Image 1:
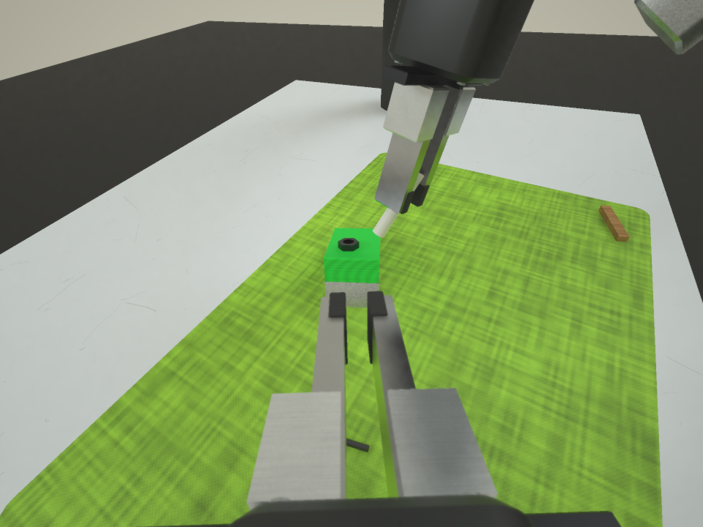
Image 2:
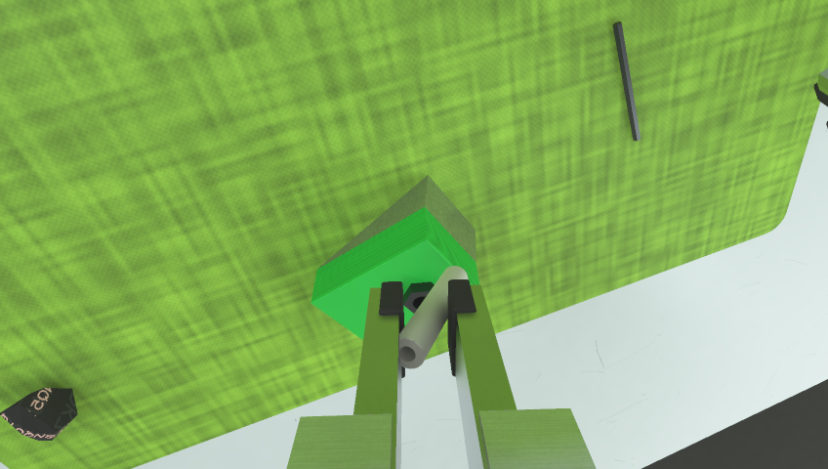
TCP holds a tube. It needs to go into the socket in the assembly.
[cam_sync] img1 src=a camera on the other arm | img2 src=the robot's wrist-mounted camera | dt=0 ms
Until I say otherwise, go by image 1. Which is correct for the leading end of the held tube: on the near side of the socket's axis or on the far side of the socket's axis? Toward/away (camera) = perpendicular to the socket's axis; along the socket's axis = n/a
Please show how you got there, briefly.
Image 1: tip at [378, 233], socket at [348, 241]
Image 2: tip at [455, 277], socket at [423, 303]
Let g be the gap along the axis, d the offset away from image 1's camera, and s the offset to the right in image 1
s ≈ 25.0 mm
In image 1 it looks 5.5 mm out along the axis: 0.92 g + 0.4 d - 0.02 s = 5.5
In image 2 it looks 13.1 mm across the axis (right is positive): -0.8 d - 0.61 s = 13.1
Solving: g = 21.9 mm, d = -35.4 mm
Answer: near side
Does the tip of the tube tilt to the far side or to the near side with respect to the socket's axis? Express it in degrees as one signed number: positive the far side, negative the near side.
-2
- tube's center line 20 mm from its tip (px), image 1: [392, 212]
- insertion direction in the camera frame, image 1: [0.02, 0.90, 0.44]
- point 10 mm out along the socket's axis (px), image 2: [423, 319]
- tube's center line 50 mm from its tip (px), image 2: [413, 344]
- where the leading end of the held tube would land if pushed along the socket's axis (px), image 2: [450, 239]
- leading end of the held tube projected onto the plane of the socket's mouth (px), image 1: [377, 258]
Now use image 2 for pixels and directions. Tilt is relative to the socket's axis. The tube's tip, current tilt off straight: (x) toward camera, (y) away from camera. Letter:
y
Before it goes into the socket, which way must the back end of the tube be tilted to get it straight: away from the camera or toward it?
The back end must be tilted 25° away from the camera.
